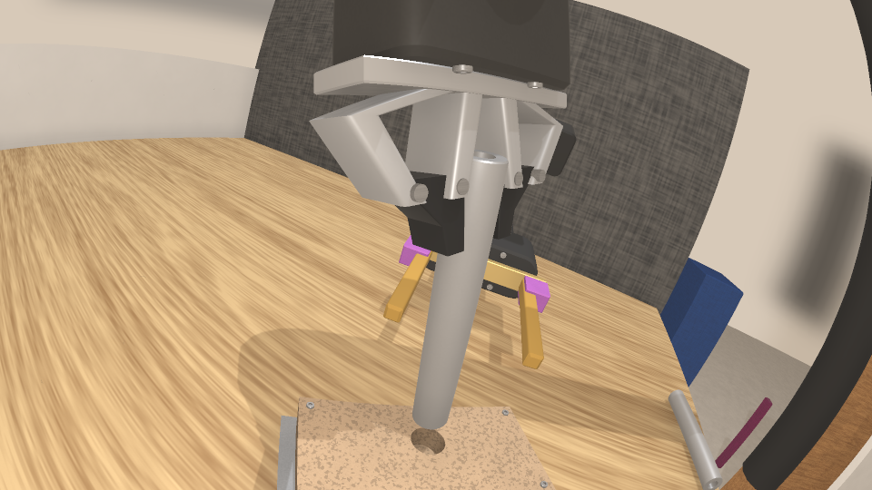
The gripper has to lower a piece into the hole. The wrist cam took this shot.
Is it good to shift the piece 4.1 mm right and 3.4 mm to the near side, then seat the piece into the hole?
No. Swing the piece's top 7 degrees right and 9 degrees to the far side, pivoting on its tip. Then make that move, and guide it straight in.
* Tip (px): (430, 415)
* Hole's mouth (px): (428, 440)
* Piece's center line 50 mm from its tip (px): (447, 335)
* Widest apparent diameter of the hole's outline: 36 px
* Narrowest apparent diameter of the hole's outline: 25 px
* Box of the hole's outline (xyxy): [410, 427, 445, 454]
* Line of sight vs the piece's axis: 38 degrees
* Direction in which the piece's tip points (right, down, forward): [-0.14, 0.89, 0.43]
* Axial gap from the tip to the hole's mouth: 13.4 mm
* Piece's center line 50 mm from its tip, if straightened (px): (466, 330)
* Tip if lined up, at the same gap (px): (436, 423)
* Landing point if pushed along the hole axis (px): (422, 432)
